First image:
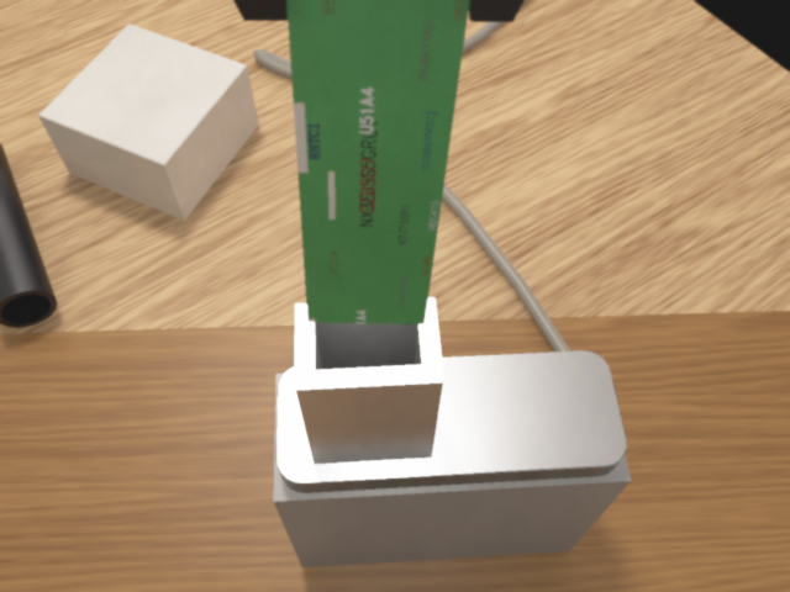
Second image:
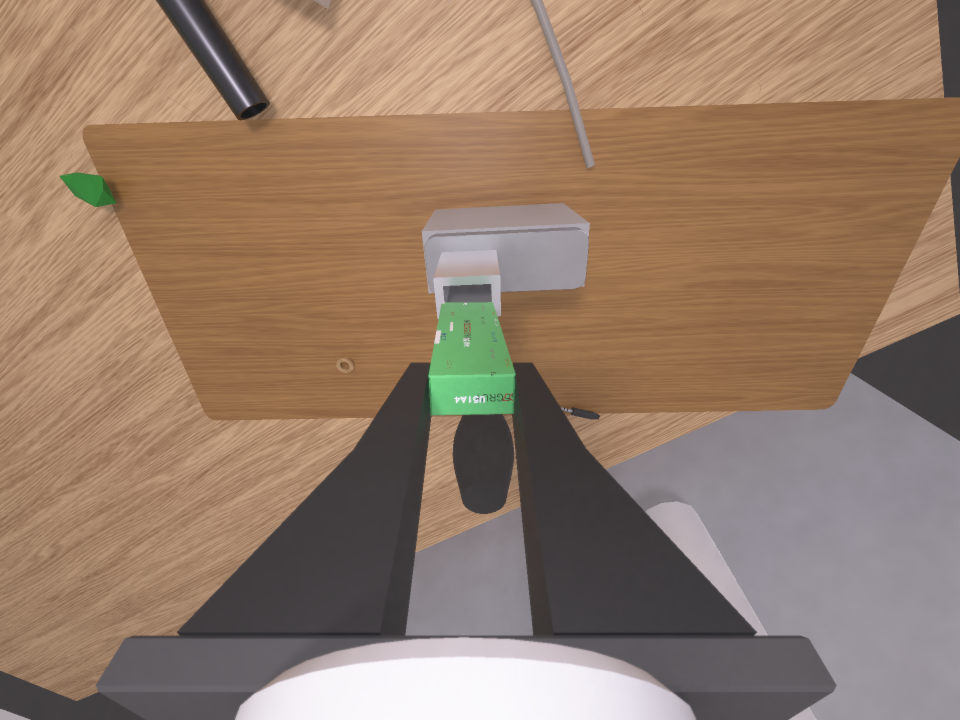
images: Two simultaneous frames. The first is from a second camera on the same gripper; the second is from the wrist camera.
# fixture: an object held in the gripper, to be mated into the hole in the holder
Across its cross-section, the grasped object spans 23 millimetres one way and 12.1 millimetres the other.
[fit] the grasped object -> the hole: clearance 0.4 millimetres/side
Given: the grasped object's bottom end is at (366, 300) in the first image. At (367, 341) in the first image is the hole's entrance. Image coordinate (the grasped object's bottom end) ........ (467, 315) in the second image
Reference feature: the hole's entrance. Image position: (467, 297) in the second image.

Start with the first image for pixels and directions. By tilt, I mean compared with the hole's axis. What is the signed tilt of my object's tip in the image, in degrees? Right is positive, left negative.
-3°

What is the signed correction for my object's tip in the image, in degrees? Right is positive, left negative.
3°

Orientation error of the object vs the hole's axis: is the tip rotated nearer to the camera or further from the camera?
Nearer

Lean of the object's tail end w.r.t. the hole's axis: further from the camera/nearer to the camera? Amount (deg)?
Further, 7°

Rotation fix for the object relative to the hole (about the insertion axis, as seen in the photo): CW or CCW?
CCW

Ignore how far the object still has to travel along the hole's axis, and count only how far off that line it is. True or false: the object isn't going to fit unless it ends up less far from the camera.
False

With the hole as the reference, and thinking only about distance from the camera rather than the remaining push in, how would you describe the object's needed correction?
Further from the camera
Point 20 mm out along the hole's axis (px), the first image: (365, 295)
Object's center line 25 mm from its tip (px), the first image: (369, 214)
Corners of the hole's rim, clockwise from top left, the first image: (314, 319), (418, 314), (422, 365), (314, 370)
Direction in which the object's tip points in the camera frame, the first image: [-0.05, 0.62, 0.79]
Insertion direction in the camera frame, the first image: [-0.01, 0.52, 0.85]
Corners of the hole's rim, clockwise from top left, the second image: (442, 286), (491, 283), (492, 308), (445, 310)
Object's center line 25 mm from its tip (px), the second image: (468, 332)
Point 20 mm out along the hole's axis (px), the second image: (466, 313)
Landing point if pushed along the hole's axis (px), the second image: (468, 299)
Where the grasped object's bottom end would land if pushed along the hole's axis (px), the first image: (368, 346)

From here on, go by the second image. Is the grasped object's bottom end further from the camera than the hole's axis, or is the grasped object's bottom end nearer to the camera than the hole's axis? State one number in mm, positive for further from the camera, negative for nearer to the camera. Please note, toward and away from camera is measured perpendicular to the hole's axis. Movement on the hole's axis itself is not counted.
1.1

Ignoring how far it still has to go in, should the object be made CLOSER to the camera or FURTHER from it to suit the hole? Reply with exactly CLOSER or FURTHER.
CLOSER
